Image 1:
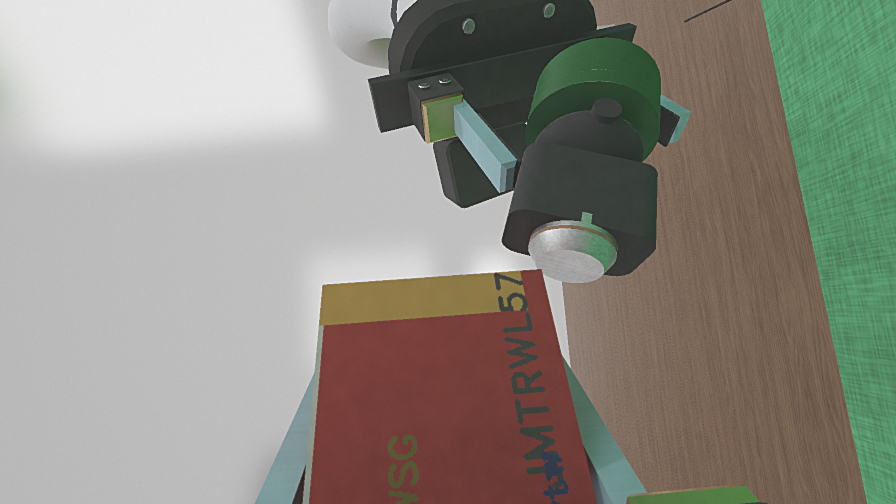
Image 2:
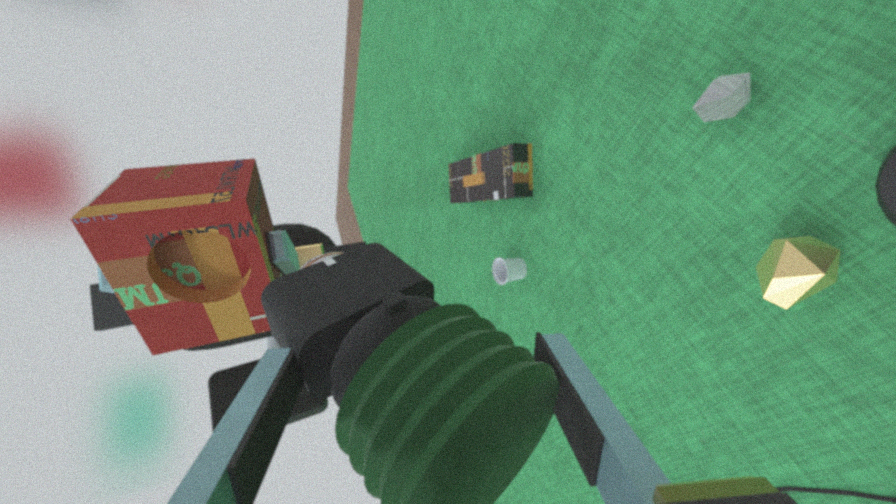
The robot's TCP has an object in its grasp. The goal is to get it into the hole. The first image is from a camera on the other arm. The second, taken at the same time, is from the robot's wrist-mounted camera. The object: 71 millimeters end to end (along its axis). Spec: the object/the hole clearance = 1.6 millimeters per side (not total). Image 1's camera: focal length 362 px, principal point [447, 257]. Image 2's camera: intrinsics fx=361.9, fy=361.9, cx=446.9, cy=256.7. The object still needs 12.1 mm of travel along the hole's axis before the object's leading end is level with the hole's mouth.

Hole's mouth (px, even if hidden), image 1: [447, 326]
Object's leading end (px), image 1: [568, 267]
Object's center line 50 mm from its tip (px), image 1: [588, 134]
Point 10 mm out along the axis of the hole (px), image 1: [444, 289]
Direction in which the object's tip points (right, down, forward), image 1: [-0.28, 0.85, -0.45]
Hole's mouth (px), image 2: [201, 268]
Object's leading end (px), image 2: [322, 279]
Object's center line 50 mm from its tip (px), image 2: [425, 388]
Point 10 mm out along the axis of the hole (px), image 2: [194, 287]
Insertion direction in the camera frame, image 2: [-0.35, -0.51, 0.79]
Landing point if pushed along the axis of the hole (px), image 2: [319, 258]
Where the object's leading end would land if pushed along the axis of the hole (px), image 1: [580, 311]
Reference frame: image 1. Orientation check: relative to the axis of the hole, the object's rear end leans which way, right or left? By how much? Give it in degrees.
Right, 20.7°
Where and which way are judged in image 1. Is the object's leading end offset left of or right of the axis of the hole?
Right
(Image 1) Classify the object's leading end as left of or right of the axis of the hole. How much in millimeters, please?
Right, 32.8 mm
